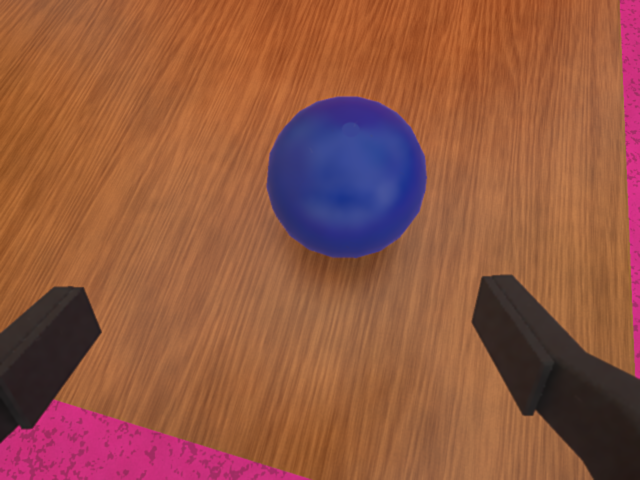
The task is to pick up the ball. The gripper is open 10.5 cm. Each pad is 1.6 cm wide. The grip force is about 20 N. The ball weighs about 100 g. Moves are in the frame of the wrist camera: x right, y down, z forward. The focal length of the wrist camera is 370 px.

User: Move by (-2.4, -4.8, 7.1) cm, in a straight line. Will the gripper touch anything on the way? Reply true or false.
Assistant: true

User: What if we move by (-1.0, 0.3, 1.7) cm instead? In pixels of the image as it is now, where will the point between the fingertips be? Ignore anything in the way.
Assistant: (257, 303)

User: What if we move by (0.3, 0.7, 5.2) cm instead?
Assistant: (303, 299)
